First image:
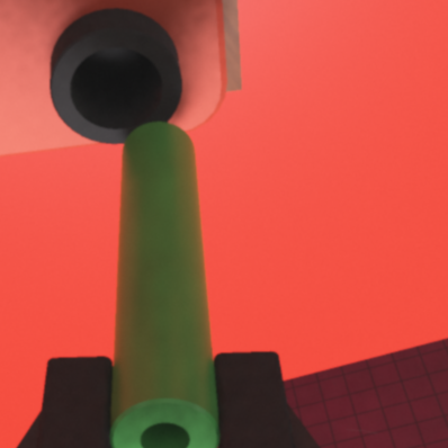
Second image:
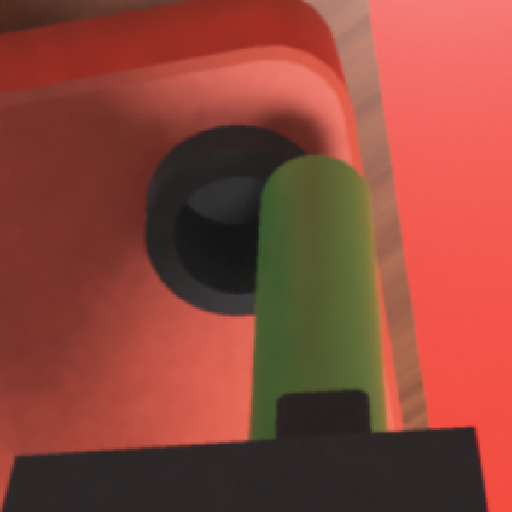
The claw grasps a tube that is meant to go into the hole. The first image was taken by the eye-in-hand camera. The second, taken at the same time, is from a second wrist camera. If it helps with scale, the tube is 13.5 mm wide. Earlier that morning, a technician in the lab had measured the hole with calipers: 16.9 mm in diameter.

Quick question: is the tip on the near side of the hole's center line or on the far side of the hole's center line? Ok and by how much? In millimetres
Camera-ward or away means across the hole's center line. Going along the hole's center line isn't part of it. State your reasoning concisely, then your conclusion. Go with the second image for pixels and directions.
The second image: tip at (316, 204), hole at (239, 237)
The first image: tip at (158, 154), hole at (116, 89)
Let g be the gap along the axis, d the offset away from the second image's camera, and s the offset to the right in the second image
s ≈ 10.1 mm
In the second image it looks -3.3 mm out along the axis: 0.46 g + 0.88 d - 0.05 s = -3.3
In the first image it looks 6.8 mm across the axis (right is positive): -1.0 d + 0.01 s = 6.8
Solving: g = 6.7 mm, d = -6.7 mm
Answer: near side, 6.7 mm
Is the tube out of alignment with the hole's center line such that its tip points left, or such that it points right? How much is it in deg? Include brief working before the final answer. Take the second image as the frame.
Tip at (316, 204)
30 mm back along its center line: (317, 348)
If it were straight, that would be at (340, 332)
The difference has a component of 23.9 px left
At about 9.58 px/mm, that's 23.9 / 9.58 = 2.5 mm
Its tail end leans asin(2.5 / 30) = 5° that way, so its tip points right
Answer: right, 5 deg
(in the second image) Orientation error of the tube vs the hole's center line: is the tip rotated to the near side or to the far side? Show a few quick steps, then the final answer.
Tip at (316, 204)
30 mm back along its center line: (317, 348)
If it were straight, that would be at (340, 332)
The difference has a component of 14.0 px to the far side
At about 8.11 px/mm, that's 14.0 / 8.11 = 1.7 mm
Its tail end leans asin(1.7 / 30) = 3° that way, so its tip points to the near side
Answer: near side
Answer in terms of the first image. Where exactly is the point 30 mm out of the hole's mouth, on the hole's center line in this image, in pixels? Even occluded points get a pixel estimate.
(123, 187)
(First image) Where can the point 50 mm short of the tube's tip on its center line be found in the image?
(162, 331)
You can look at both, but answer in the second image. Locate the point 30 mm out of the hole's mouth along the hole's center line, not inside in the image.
(249, 362)
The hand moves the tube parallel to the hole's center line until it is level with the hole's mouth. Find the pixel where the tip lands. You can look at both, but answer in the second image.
(312, 179)
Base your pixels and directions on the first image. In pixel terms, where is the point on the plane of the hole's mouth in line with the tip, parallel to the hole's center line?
(156, 133)
